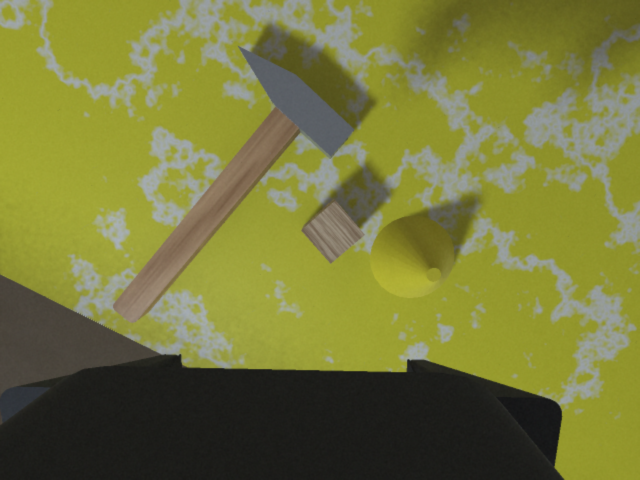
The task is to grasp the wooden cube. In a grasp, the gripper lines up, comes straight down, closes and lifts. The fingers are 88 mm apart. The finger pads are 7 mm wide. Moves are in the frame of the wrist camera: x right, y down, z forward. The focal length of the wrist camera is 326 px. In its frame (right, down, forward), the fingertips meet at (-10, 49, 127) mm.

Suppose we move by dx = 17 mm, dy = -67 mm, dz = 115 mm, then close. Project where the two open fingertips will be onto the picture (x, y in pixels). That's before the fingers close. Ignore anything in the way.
(270, 214) and (388, 217)

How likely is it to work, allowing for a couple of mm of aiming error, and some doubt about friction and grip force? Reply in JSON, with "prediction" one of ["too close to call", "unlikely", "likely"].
{"prediction": "unlikely"}
